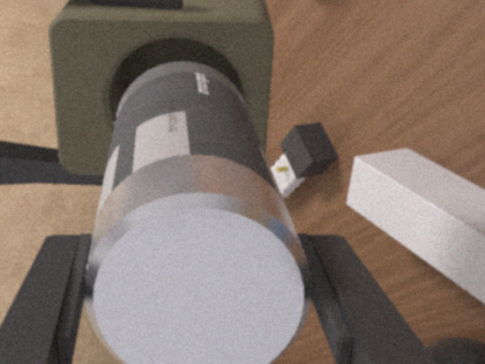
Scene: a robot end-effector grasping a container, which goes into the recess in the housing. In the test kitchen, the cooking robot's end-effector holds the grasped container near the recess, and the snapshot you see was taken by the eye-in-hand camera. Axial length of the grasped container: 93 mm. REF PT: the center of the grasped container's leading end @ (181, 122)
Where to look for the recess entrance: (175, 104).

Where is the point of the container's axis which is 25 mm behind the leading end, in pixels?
(184, 153)
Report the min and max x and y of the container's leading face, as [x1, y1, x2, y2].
[123, 66, 240, 175]
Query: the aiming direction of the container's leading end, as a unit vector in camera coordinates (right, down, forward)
[0.02, -0.30, 0.95]
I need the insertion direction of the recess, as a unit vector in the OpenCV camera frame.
[0.10, -0.41, 0.91]
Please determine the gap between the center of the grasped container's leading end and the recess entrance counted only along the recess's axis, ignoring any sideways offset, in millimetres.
18.1
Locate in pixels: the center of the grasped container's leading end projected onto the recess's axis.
(172, 127)
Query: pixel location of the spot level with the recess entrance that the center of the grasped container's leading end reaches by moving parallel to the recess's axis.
(184, 99)
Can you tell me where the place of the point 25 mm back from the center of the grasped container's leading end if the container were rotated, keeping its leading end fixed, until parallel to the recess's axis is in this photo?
(177, 161)
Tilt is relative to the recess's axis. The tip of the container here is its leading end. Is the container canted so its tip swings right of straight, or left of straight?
Left
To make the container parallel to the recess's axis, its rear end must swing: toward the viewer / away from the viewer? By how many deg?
7° away
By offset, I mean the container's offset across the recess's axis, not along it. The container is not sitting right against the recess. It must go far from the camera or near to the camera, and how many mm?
Far from the camera, by 2.3 mm.
